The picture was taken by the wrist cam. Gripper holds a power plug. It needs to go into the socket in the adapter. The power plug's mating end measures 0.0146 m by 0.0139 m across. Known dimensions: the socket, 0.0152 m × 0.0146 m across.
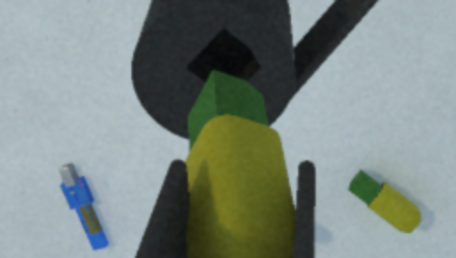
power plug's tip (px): x=227, y=101
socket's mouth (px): x=226, y=64
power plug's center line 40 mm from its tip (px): x=241, y=227
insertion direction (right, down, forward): [-0.07, -0.50, 0.87]
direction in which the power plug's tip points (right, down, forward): [-0.17, -0.58, 0.80]
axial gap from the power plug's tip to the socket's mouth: 15.6 mm
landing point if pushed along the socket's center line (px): x=229, y=70
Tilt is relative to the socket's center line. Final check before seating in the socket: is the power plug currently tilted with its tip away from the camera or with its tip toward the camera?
It is tilted with its tip 5.3° toward the camera.
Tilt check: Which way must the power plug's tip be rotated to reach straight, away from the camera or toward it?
The tip must be rotated 5.3° away from the camera.
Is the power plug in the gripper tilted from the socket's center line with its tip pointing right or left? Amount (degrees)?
left, 6.6 degrees
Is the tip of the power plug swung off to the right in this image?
No.
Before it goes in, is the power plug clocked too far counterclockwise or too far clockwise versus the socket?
counterclockwise
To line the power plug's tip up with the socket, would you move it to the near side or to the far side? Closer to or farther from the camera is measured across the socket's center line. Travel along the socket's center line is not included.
near side
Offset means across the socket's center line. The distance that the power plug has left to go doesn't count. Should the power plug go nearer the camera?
Yes
